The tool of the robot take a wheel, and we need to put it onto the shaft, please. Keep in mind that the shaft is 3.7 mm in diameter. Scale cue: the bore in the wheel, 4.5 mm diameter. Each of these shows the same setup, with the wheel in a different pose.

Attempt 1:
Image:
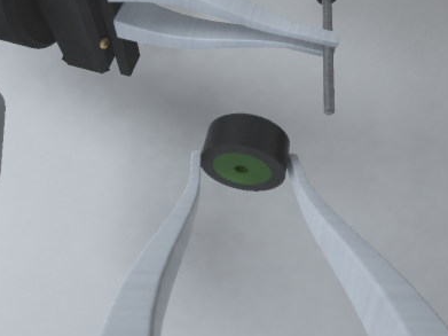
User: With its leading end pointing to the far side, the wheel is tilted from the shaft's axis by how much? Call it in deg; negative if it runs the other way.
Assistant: 8.3
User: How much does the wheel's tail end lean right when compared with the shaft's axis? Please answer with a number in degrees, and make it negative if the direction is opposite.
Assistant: -4.7
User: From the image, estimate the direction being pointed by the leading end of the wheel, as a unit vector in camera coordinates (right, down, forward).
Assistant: [0.25, -0.79, 0.57]

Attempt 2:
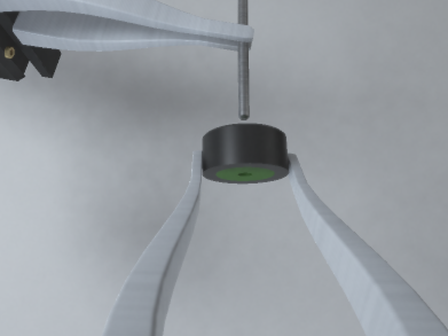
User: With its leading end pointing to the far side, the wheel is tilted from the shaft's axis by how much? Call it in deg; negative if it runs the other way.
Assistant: -0.3
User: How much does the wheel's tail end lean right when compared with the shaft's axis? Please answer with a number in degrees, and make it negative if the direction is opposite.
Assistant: 1.4
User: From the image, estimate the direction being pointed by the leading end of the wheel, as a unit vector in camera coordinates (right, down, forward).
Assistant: [0.01, -0.93, 0.36]
